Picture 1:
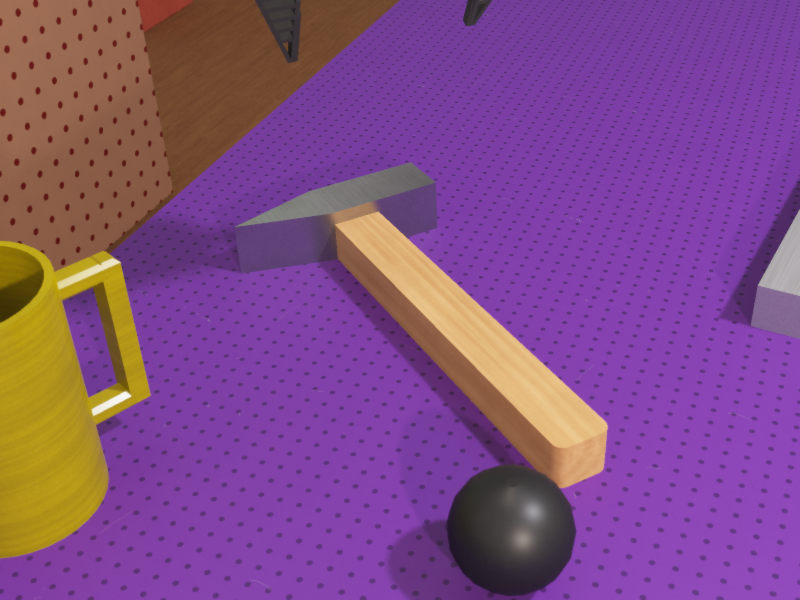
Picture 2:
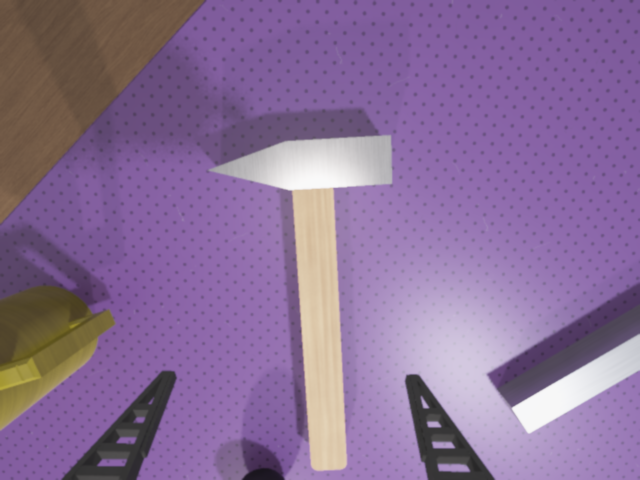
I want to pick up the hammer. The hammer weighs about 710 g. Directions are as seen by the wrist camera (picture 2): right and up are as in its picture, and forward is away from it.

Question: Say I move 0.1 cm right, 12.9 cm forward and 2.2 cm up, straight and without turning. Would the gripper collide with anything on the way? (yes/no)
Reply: no

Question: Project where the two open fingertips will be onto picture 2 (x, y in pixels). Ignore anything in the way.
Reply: (248, 275) and (363, 277)

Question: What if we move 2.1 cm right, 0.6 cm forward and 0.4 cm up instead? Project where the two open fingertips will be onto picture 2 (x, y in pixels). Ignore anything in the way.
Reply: (240, 358) and (459, 361)

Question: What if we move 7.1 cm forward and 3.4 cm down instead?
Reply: (227, 388) and (374, 390)

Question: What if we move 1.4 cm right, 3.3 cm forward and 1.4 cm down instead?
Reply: (237, 379) and (420, 382)

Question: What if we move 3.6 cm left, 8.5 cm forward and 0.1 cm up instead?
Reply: (171, 319) and (310, 321)
